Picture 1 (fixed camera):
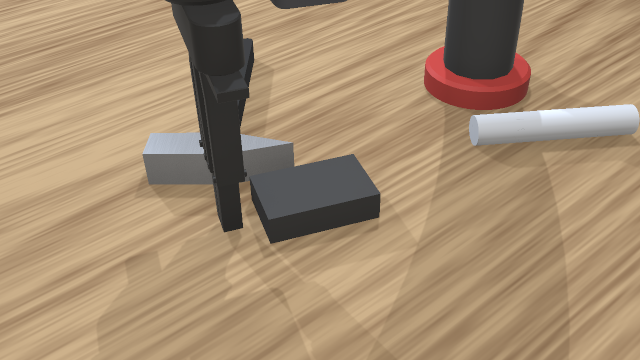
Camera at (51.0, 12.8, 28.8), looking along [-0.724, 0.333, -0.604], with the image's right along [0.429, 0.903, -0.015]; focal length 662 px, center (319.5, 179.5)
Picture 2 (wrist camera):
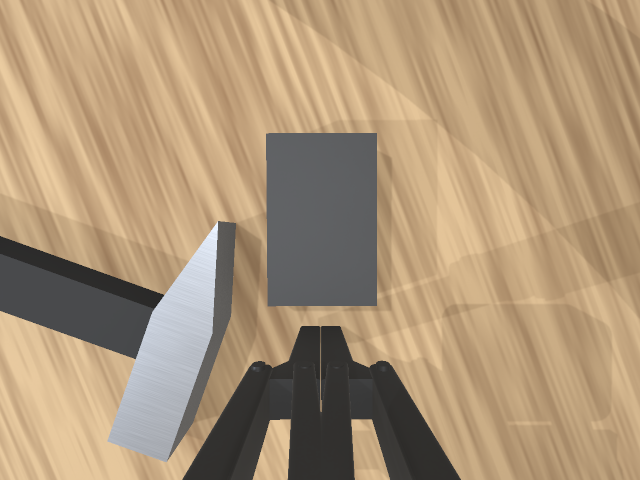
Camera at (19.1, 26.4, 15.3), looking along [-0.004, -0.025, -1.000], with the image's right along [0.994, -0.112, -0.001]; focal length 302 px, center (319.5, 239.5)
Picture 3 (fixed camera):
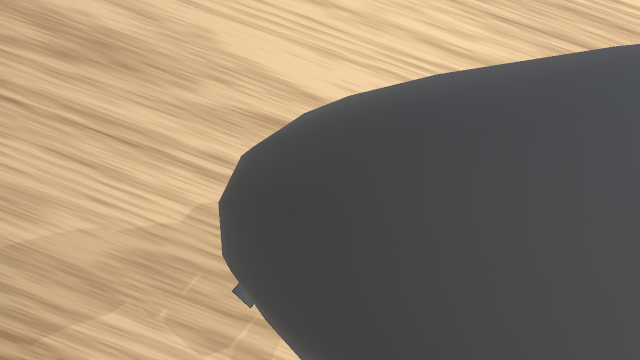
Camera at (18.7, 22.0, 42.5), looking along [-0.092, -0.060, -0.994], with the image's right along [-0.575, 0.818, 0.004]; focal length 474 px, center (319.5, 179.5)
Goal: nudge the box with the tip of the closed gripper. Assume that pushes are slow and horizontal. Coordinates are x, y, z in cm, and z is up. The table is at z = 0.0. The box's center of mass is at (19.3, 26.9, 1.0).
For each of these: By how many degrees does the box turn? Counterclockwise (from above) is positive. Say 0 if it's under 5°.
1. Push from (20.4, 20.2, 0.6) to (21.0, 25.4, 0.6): 10
